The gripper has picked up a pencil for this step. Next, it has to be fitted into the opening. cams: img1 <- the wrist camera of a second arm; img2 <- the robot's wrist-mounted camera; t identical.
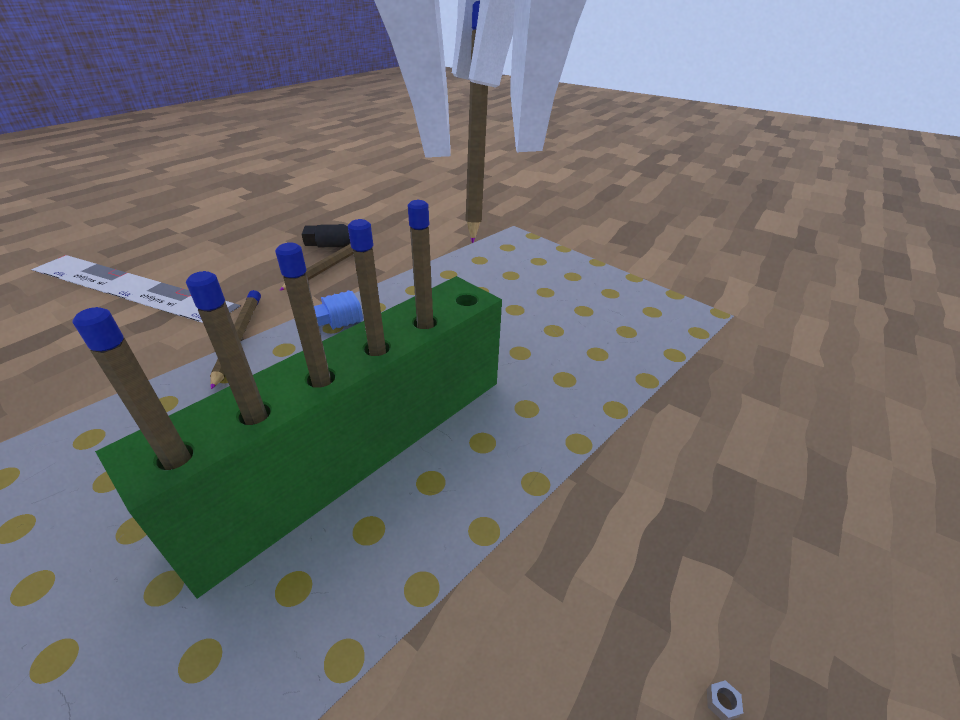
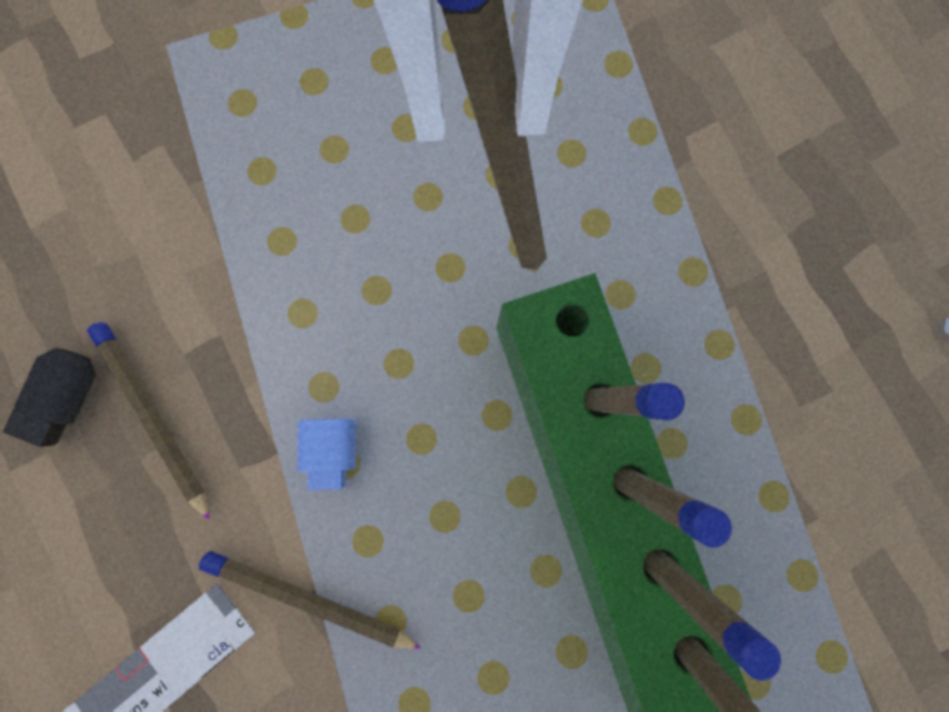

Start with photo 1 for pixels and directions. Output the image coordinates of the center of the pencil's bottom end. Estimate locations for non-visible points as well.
[472, 242]
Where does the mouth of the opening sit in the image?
[466, 299]
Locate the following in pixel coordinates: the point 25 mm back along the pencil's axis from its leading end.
[474, 192]
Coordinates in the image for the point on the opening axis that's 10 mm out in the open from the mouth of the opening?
[466, 282]
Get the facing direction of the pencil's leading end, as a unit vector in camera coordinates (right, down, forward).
[-0.05, 0.90, 0.43]
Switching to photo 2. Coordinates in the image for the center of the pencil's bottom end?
[535, 271]
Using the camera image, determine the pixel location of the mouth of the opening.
[572, 320]
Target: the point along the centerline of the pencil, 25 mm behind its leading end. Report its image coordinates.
[526, 234]
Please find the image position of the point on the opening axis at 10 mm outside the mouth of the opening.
[578, 315]
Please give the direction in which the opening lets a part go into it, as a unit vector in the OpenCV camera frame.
[0.00, 0.09, 1.00]
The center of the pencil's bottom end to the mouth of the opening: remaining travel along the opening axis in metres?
0.023 m
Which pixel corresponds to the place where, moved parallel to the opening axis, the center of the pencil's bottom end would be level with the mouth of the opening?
[527, 288]
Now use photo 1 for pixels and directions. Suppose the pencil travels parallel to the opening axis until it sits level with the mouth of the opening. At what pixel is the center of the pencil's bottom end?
[472, 281]
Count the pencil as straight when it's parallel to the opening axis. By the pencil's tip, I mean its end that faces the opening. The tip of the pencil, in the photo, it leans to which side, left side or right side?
left
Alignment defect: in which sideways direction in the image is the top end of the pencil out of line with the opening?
Right
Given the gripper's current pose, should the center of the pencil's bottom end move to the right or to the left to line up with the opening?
Left
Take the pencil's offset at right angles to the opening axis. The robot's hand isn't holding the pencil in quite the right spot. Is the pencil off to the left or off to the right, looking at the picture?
It's off to the right.
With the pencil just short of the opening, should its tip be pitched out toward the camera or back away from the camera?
Back away from the camera
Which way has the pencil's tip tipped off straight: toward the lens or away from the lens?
Toward the lens, by 14°.
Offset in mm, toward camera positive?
-19 mm
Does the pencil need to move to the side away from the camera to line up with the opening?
No
